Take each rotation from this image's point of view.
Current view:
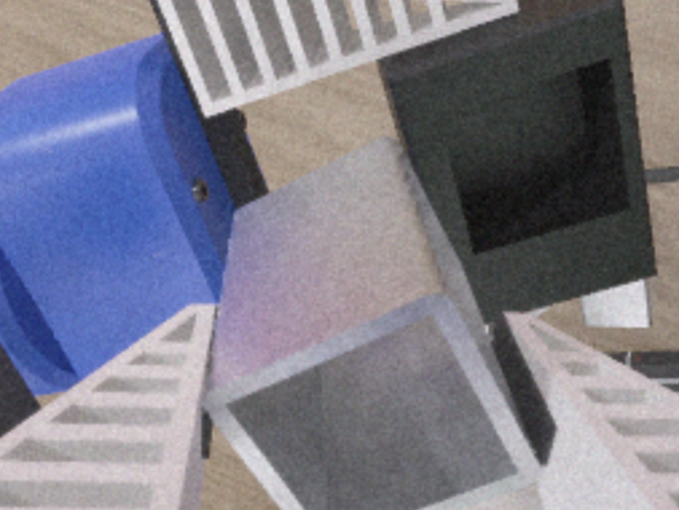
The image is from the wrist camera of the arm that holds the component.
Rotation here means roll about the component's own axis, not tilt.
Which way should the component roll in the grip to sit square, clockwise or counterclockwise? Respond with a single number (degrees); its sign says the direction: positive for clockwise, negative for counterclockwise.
31
